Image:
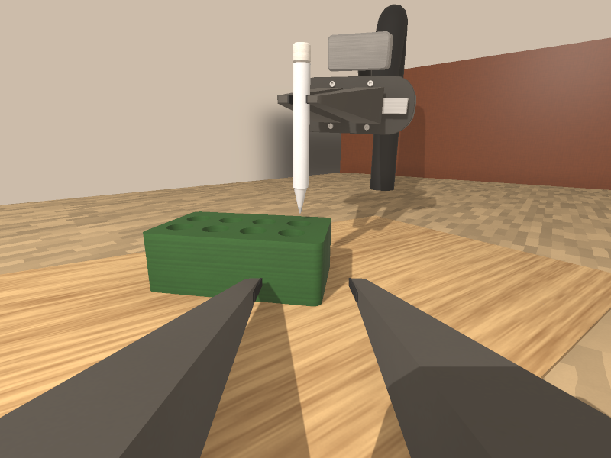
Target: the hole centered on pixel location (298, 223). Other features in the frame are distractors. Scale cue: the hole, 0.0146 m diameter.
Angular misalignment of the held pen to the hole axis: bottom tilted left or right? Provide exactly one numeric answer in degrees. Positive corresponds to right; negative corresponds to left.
0
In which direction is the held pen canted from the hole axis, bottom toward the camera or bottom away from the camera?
away
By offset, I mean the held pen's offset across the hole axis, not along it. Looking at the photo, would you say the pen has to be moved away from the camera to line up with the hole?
No
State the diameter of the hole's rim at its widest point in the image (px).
24 px
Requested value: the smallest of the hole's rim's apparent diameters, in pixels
6 px
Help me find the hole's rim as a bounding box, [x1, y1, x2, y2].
[286, 220, 311, 226]
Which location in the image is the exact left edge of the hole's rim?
[286, 223]
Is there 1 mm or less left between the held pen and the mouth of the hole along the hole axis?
no
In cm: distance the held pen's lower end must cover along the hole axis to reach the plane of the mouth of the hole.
0.44 cm
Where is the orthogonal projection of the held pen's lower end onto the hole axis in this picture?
[298, 216]
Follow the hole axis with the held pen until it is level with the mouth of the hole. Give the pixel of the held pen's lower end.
[300, 220]
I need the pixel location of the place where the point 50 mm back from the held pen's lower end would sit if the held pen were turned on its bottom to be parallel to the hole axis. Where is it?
[300, 128]
